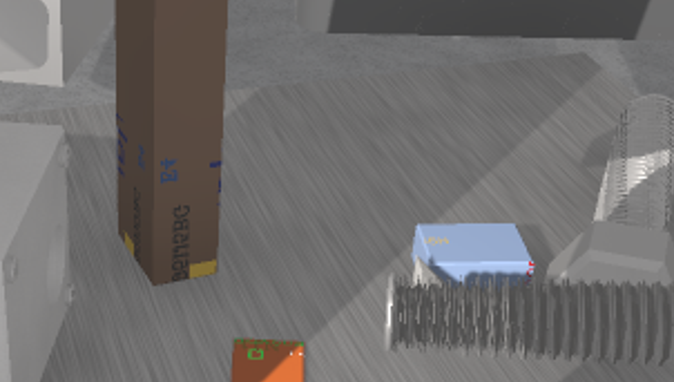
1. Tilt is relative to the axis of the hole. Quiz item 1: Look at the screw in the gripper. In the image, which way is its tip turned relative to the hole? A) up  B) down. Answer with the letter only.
B
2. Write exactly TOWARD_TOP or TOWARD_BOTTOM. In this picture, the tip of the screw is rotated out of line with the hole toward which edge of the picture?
TOWARD_BOTTOM
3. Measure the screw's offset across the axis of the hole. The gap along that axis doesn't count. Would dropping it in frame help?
No
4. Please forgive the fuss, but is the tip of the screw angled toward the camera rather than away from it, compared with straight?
No
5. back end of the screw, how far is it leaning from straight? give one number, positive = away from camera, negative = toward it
-4°
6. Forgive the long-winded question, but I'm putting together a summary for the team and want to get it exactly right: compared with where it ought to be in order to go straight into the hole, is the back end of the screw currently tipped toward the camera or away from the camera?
Toward
